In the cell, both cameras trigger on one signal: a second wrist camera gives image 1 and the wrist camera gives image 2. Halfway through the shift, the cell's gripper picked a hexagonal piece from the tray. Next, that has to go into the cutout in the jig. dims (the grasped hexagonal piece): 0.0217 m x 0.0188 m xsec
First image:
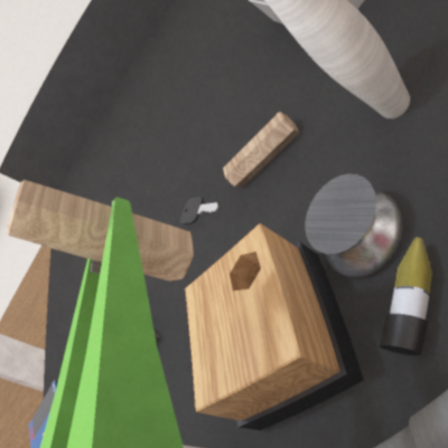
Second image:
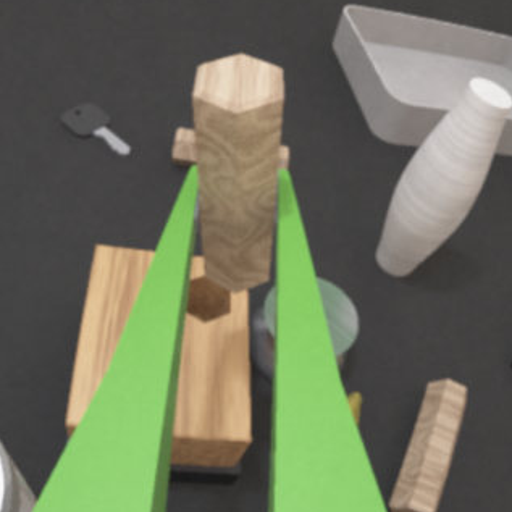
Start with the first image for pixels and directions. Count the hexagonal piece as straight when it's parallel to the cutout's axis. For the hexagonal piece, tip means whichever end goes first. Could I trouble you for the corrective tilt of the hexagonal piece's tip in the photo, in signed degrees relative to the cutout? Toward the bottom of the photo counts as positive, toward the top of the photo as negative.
+9°
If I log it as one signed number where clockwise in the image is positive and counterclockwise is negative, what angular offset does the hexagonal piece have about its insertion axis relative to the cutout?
4°
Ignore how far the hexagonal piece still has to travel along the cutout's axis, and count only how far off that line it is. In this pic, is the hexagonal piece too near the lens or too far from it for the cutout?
Too near
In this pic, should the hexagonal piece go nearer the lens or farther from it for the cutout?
Farther
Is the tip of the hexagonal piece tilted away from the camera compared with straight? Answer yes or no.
no
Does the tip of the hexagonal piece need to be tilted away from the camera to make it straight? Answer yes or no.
yes
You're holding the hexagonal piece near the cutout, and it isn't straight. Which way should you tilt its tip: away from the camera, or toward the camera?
away
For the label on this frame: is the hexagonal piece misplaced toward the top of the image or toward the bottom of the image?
Bottom
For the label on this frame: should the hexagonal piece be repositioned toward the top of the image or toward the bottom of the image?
Top
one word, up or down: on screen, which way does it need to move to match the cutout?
up
